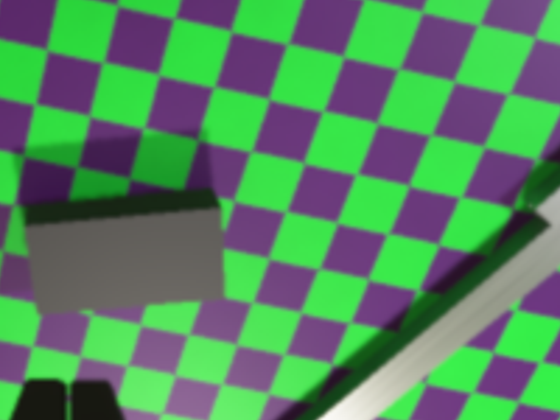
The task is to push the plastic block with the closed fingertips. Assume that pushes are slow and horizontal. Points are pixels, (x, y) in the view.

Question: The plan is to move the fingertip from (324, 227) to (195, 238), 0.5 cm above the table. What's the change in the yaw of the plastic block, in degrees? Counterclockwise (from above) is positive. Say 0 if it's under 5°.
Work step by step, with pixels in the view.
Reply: In the view, it goes mostly left.
The center of mass is at (124, 251). Projected to the push's height, it's at (123, 245).
The push's line passes through the center of mass.
Pushing left, through the center of mass, slides it with almost no turn.
Answer: 0
